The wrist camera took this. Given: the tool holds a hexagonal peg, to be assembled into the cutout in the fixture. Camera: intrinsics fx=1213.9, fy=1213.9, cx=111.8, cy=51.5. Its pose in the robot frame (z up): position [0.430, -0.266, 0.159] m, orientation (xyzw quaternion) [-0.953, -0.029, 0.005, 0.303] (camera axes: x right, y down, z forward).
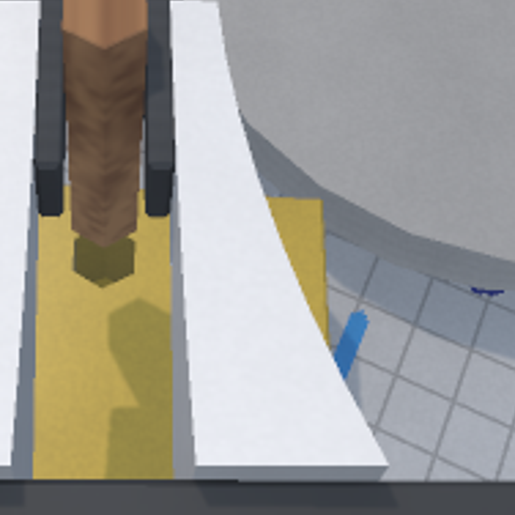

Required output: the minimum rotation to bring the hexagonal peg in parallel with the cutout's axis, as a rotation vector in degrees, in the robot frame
[-1, 0, 0]
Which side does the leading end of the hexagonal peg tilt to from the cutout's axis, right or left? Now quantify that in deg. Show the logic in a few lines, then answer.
Leading end at (104, 214)
30 mm back along its center line: (104, 67)
If it were straight, that would be at (105, 63)
The difference has a component of 0.4 px left
At about 10.73 px/mm, that's 0.4 / 10.73 = 0.0 mm
Its upper end leans asin(0.0 / 30) = 0° that way
So: 0°
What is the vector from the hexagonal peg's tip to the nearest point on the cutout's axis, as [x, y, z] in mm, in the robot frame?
[-0.1, 1.8, 0.0]
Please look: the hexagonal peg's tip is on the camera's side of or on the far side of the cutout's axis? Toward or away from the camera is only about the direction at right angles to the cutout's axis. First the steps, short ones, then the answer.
Leading end at (104, 214), cutout at (104, 255)
Gap along the axis ≈ 14.5 mm
Pushed straight in, it lands at (103, 269)
Its miss has a component of 13.5 px towards the camera
Scale that way ≈ 7.41 px/mm
Offset = 13.5 / 7.41 = 1.8 mm
So: Camera's side
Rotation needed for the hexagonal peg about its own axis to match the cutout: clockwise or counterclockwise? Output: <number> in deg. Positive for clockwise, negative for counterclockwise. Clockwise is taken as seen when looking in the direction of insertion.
+3
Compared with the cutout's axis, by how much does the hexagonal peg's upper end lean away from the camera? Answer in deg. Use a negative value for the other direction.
-1
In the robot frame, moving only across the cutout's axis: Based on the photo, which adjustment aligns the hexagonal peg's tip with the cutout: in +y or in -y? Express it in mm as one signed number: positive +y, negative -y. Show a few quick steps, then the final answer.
Move right ≈ 0.0 mm, along [1.00, 0.06, 0.00]
Move away from the camera ≈ 1.8 mm, along [-0.06, 1.00, 0.00]
y: 0.0 × 0.06 + 1.8 × 1.0 = 1.8 mm
So: +1.8
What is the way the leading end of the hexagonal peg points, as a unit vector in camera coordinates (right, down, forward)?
[-0.01, 0.56, 0.83]
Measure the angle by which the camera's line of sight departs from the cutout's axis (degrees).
26
